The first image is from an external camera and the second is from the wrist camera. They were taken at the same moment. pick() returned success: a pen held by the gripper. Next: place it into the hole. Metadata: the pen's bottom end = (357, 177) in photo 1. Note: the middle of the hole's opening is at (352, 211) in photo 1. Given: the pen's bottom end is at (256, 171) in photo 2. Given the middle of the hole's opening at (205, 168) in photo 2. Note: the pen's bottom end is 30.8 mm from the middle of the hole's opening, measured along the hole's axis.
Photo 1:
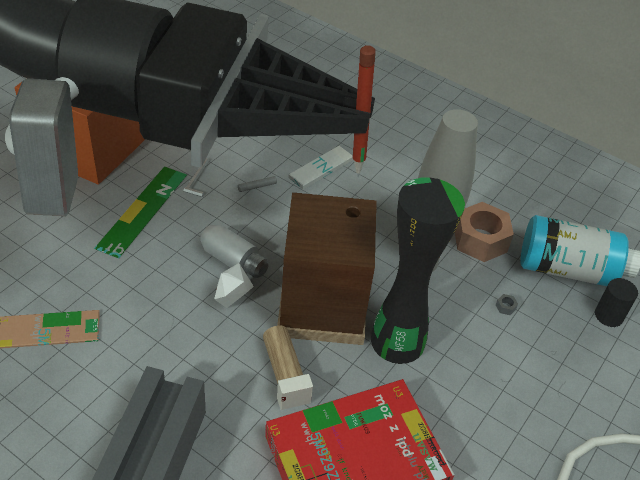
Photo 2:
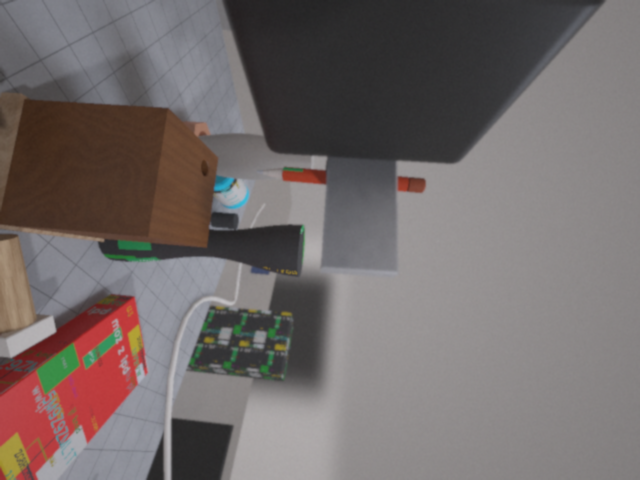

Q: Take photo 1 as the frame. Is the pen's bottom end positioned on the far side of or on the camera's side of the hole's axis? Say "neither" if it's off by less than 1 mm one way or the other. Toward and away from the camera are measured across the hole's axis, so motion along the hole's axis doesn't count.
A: neither
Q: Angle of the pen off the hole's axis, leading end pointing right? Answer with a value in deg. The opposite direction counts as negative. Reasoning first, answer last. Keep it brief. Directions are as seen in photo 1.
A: Leading end at (357, 177)
50 mm back along its center line: (362, 115)
If it were straight, that would be at (367, 113)
The difference has a component of 4.0 px left
At about 1.74 px/mm, that's 4.0 / 1.74 = 2.3 mm
Its back end leans asin(2.3 / 50) = 3° that way, so its leading end points right
Answer: 3
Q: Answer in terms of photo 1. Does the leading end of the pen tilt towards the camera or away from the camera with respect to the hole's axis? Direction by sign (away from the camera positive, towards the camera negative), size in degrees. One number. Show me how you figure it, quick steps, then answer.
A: If it were straight, the pen would be seen about 47° from end-on
It's seen about 46° from end-on
Its back end leans 47 - 46 = 1° towards the camera, so its leading end points away from the camera
Answer: 1
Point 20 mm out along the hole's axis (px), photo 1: (356, 189)
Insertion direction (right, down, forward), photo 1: [-0.07, 0.68, 0.73]
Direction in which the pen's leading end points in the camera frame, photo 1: [-0.02, 0.66, 0.75]
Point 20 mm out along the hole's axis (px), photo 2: (238, 170)
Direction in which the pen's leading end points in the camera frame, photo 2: [-0.99, -0.11, 0.10]
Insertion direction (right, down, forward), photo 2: [-1.00, -0.08, 0.05]
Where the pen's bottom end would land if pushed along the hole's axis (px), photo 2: (205, 167)
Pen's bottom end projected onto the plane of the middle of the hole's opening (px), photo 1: (352, 211)
